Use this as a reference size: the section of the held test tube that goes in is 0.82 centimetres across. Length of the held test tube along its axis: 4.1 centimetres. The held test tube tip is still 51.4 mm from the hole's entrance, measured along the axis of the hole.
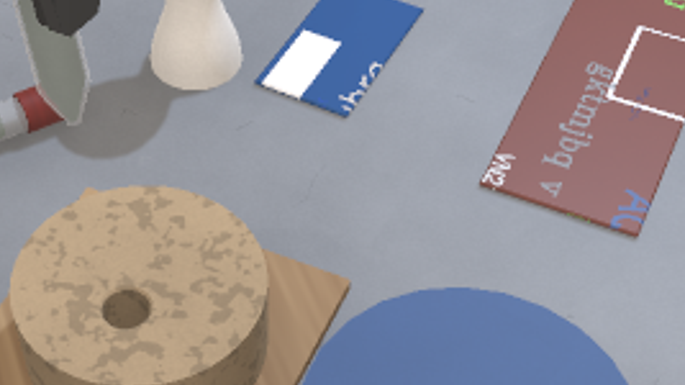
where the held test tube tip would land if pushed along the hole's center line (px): (106, 319)
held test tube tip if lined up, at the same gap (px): (96, 109)
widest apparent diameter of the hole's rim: 49 px
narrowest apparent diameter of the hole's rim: 38 px
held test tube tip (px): (73, 121)
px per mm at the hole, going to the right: 5.2
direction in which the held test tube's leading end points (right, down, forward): [0.09, 0.64, 0.76]
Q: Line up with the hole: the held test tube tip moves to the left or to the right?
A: right
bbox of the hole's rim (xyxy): [101, 288, 150, 326]
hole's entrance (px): (125, 307)
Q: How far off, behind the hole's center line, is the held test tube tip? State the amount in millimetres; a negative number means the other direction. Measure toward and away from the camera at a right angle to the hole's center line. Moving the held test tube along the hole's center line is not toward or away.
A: -2.1
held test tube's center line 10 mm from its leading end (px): (60, 70)
